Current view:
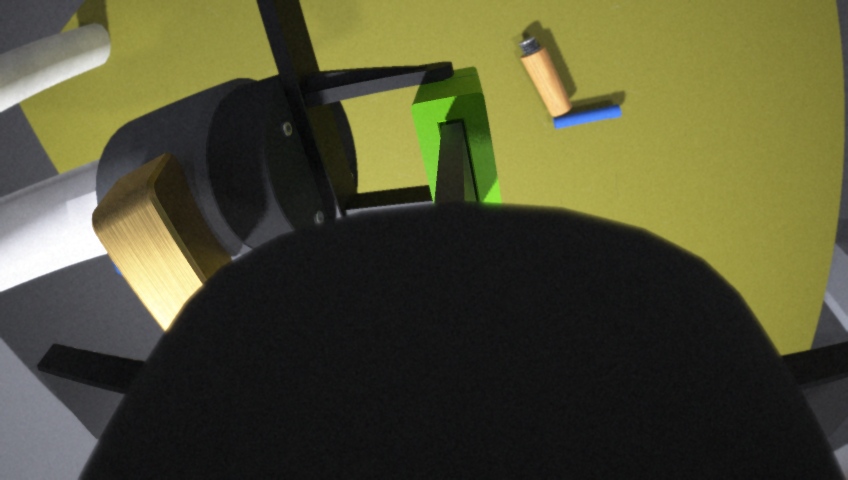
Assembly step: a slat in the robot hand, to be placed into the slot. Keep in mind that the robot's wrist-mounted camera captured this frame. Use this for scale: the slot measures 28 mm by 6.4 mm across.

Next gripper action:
It's lined up and straight, so push it straight in.
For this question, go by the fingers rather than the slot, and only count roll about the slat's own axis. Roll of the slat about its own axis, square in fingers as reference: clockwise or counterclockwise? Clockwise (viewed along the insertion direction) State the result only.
counterclockwise
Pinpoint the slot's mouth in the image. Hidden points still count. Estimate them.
(461, 169)
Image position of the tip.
(461, 170)
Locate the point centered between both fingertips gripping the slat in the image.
(461, 222)
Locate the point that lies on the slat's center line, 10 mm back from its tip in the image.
(461, 187)
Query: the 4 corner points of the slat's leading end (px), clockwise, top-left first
(441, 125), (461, 122), (478, 212), (460, 215)
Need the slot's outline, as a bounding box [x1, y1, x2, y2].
[438, 118, 480, 215]
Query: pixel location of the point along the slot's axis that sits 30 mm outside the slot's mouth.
(462, 227)
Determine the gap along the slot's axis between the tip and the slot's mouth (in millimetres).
1
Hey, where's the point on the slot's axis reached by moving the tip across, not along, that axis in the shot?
(461, 171)
